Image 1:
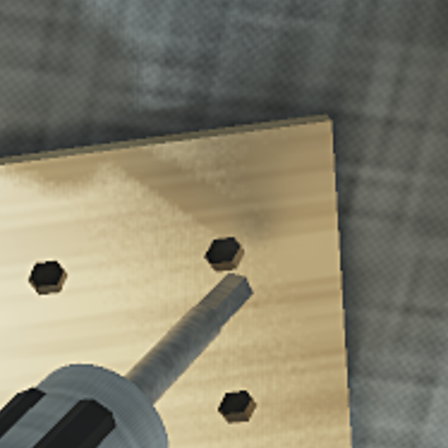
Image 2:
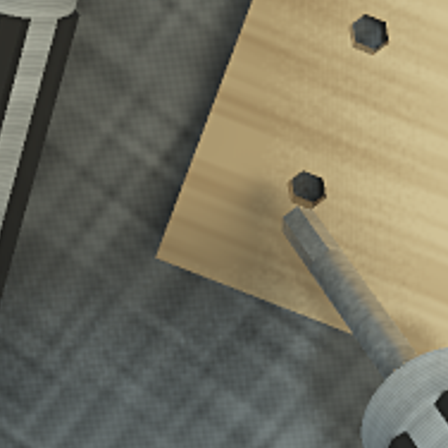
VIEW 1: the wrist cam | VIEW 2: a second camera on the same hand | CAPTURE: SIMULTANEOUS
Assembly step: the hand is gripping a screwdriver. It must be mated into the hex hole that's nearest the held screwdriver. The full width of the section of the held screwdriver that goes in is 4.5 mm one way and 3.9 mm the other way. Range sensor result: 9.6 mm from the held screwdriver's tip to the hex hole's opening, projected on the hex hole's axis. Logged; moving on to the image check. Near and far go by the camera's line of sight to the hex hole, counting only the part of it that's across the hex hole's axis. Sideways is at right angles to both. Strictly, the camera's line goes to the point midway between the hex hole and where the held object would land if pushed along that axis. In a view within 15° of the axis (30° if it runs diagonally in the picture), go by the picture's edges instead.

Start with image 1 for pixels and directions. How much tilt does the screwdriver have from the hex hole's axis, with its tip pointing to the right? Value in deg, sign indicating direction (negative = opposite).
31.8
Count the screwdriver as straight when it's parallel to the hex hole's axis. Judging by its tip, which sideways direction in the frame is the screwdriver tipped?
Right
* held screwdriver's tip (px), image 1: [237, 287]
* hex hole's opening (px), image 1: [224, 254]
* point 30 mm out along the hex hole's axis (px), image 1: [280, 363]
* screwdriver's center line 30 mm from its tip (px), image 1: [131, 398]
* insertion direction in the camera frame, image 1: [0.00, -0.32, 0.95]
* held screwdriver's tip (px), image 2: [296, 219]
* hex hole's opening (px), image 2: [306, 190]
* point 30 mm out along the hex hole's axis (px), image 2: [259, 287]
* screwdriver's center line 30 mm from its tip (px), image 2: [400, 365]
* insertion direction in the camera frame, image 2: [0.00, -0.32, 0.95]
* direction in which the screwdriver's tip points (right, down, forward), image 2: [-0.51, -0.49, 0.71]
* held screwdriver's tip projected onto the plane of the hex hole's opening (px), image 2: [310, 191]
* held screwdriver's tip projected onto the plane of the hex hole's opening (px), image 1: [220, 255]
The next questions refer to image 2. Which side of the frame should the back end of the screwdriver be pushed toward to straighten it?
Left
